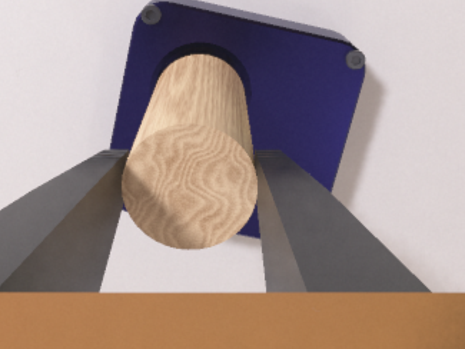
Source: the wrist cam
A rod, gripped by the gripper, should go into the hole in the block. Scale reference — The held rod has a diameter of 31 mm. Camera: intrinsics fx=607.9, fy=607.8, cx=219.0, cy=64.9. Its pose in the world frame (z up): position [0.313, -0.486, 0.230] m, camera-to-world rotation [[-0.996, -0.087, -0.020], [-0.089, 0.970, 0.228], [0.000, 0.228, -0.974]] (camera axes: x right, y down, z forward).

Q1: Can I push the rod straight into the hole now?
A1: Yes. It's lined up and straight, so push it straight in.
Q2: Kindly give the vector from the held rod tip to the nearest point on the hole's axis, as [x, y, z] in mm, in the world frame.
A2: [0.0, 0.1, 0.0]
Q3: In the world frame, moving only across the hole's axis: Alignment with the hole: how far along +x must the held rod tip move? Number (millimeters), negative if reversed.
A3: 0.0
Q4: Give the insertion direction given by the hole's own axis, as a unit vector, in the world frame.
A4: [0.00, 0.00, -1.00]
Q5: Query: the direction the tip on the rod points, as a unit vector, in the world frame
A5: [0.00, 0.00, -1.00]
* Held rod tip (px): x=199, y=98
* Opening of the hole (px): x=200, y=92
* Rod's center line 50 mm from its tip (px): x=193, y=151
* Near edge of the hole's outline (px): x=205, y=48
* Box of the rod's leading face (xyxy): [154, 54, 244, 140]
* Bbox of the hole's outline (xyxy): [155, 48, 245, 135]
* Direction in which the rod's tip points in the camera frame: [0.00, -0.23, 0.97]
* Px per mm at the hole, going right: 2.8
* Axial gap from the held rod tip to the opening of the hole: 7.8 mm
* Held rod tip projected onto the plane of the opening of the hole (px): x=200, y=92
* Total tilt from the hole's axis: 0°
